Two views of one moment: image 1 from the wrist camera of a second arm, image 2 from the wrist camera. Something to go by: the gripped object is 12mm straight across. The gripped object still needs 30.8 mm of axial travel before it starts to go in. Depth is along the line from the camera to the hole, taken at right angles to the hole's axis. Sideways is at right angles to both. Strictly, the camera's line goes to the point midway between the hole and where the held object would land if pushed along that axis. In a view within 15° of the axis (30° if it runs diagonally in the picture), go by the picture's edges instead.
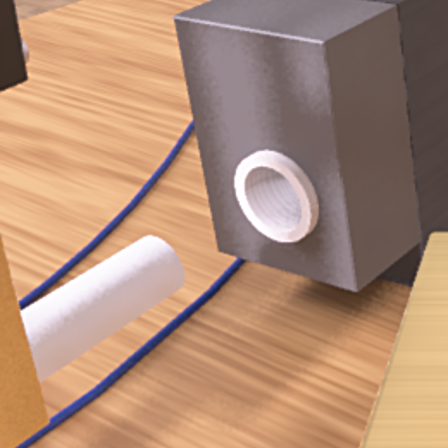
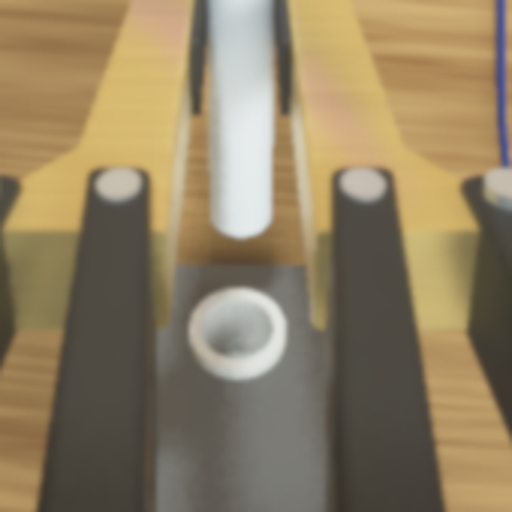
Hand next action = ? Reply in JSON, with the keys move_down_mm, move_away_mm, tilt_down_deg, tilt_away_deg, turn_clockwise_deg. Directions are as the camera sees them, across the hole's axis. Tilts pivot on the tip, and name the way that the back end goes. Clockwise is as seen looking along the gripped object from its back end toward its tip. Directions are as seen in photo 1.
{"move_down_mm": 1.1, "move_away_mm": -0.1, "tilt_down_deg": 0, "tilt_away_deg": 0, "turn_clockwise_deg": 0}
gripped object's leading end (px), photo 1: [161, 264]
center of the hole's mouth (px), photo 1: [272, 199]
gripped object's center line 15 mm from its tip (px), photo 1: [99, 303]
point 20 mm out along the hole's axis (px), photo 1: [205, 242]
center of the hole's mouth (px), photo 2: [237, 327]
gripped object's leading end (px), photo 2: [240, 214]
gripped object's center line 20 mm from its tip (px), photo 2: [240, 130]
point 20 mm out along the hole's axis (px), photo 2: [237, 253]
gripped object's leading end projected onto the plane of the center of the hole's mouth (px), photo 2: [240, 330]
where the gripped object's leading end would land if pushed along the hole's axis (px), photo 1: [269, 195]
